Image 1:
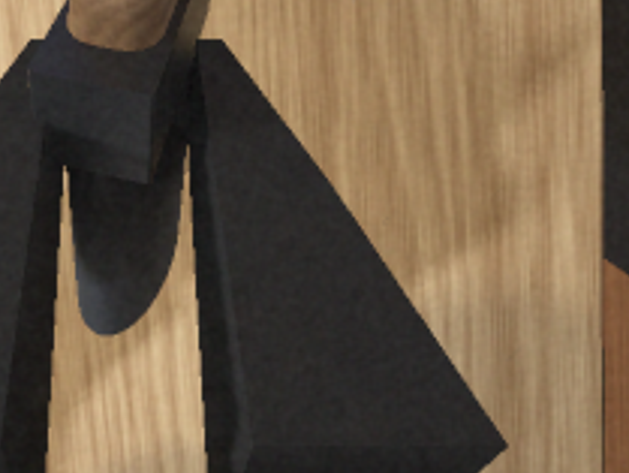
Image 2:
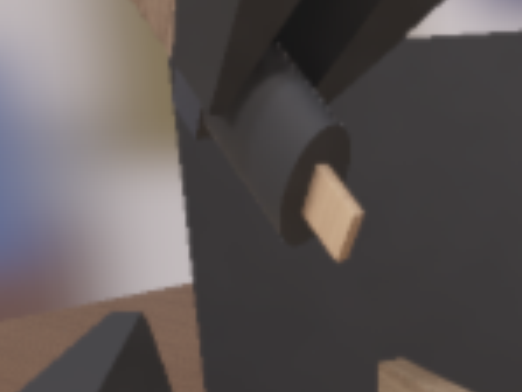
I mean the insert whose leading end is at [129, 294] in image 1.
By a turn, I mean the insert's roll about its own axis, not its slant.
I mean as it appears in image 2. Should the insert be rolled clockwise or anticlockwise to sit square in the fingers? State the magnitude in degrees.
Clockwise, 16°
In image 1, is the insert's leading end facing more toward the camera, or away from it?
Away
